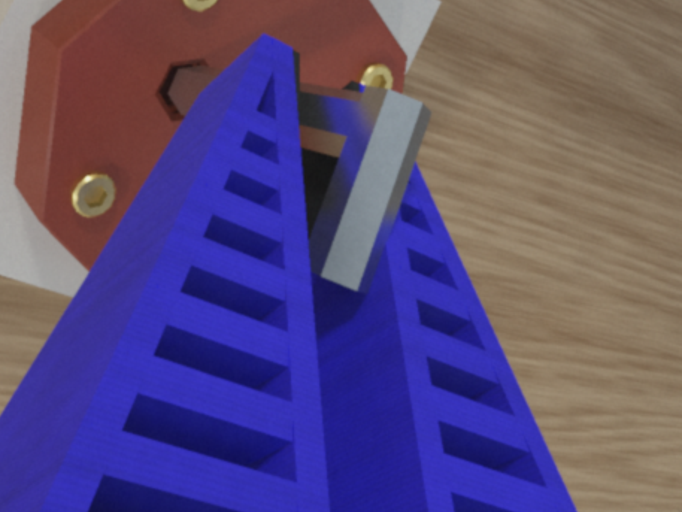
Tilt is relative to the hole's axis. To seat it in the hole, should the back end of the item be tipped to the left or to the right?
left
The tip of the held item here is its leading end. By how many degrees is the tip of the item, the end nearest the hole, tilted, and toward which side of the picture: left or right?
4.8° to the left
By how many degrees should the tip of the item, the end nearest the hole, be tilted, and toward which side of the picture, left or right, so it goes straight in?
4.8° to the right
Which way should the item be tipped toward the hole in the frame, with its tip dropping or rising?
rising
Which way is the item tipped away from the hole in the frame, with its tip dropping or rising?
dropping
